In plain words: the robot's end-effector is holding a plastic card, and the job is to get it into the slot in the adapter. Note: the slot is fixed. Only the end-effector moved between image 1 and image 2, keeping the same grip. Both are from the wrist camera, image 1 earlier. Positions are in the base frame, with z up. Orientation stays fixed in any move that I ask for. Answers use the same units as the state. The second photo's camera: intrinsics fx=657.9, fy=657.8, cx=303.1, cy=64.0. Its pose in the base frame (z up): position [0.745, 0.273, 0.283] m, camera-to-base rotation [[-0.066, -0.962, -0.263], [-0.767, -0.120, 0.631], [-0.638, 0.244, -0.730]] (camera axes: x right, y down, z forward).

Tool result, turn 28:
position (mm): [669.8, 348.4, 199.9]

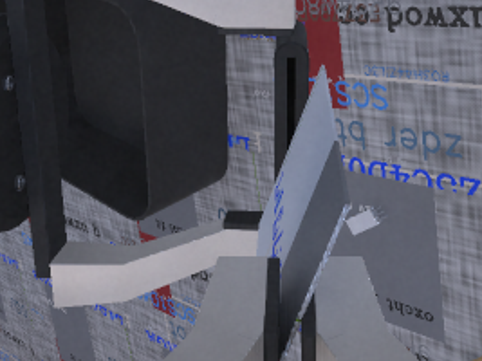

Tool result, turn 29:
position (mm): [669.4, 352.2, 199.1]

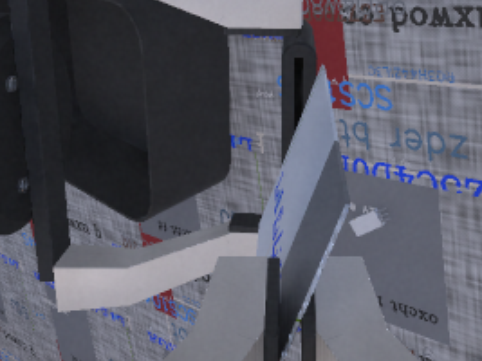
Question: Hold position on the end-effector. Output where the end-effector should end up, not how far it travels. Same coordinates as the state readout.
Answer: [669.4, 352.2, 199.1]
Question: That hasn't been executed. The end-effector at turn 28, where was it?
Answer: [669.8, 348.4, 199.9]
